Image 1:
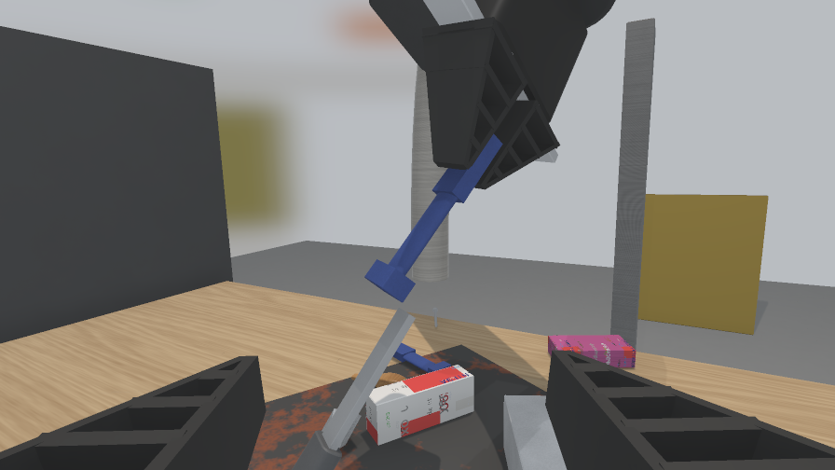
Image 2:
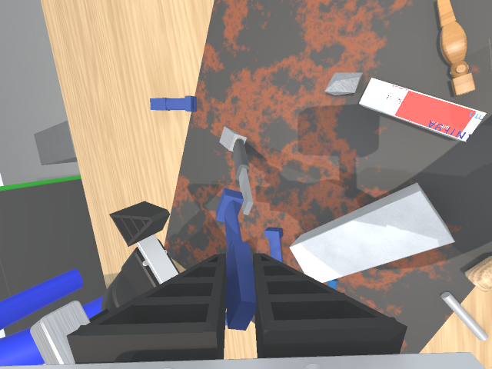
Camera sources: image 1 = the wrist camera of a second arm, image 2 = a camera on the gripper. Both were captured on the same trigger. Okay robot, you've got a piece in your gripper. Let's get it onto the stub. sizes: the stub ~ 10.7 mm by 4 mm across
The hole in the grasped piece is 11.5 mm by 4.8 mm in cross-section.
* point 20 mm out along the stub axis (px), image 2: (250, 225)
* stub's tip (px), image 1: (407, 312)
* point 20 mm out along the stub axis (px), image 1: (431, 272)

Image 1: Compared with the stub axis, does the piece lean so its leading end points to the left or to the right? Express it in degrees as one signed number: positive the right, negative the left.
-3

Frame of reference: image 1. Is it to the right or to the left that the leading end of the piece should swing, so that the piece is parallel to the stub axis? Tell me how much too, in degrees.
right, 3°
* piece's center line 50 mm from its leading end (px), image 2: (235, 255)

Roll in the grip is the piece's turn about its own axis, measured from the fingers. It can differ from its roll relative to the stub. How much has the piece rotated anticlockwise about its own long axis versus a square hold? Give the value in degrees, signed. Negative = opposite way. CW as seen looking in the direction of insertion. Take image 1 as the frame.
-19
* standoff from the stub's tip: 2.8 mm

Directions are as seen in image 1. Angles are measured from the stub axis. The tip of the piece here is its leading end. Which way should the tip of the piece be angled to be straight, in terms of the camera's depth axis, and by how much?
Away from the camera, 2°
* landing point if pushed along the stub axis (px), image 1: (379, 295)
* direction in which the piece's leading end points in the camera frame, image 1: [-0.56, 0.81, -0.18]

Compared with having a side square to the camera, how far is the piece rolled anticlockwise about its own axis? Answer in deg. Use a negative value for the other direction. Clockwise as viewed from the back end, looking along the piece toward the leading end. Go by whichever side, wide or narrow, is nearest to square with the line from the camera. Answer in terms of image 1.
28
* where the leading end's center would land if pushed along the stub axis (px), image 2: (228, 200)
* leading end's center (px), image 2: (228, 202)
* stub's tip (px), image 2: (248, 208)
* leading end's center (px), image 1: (382, 289)
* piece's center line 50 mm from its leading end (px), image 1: (448, 195)
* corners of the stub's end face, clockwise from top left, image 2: (248, 201), (253, 202), (248, 215), (242, 213)

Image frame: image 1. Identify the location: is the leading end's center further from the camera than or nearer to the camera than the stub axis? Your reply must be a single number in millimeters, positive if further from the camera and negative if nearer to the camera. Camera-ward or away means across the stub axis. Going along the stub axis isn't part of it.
-5.5

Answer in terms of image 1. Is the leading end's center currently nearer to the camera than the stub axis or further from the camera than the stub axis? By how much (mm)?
nearer, 5.5 mm
